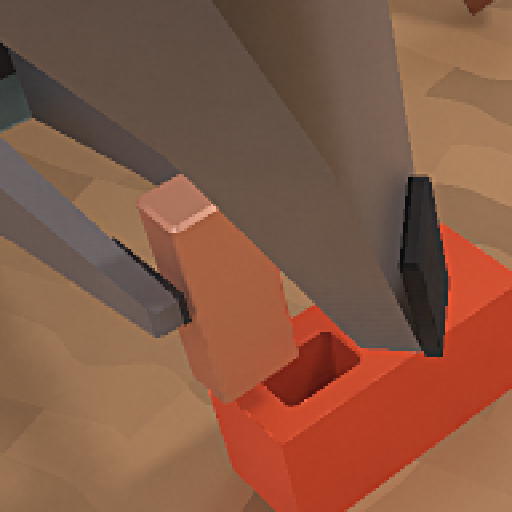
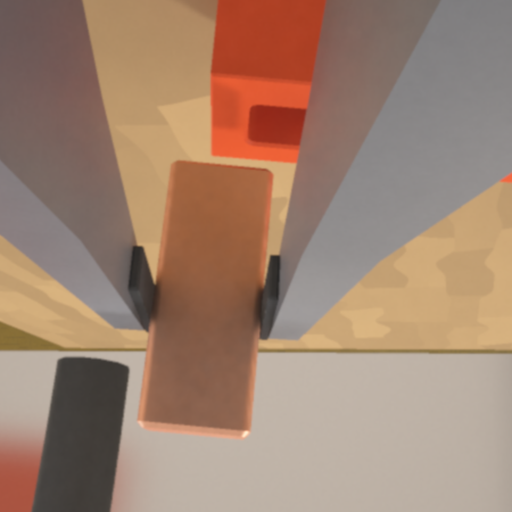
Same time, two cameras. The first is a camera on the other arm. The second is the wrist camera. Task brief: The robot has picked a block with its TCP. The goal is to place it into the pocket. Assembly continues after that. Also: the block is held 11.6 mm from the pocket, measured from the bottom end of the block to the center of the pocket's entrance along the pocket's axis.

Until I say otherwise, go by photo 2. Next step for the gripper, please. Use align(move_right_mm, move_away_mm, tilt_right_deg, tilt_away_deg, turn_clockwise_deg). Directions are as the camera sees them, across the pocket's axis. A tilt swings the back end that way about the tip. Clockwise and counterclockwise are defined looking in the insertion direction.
align(14.2, 0.0, 1, -2, 1)

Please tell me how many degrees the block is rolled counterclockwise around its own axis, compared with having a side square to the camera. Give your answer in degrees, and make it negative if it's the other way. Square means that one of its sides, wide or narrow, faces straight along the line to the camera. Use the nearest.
+3
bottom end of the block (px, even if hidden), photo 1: (246,365)
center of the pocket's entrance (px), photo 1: (308,366)
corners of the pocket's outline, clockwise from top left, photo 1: (252,374), (325,327), (364,358), (290,407)
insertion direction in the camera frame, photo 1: [0.02, 0.71, 0.70]
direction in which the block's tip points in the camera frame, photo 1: [0.01, 0.68, 0.73]
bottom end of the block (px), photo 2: (222,177)
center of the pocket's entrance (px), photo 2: (298,130)
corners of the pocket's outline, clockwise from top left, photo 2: (250,105), (356,115), (342,152), (246,143)
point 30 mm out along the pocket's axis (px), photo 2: (290,272)
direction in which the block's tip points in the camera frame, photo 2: [0.09, -0.97, 0.24]
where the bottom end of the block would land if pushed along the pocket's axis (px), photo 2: (227,125)
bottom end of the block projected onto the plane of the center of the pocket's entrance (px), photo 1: (256,402)

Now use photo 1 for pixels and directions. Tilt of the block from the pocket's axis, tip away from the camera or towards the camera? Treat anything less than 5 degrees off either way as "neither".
neither

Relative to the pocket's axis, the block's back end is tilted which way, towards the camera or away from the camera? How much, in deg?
2 degrees towards
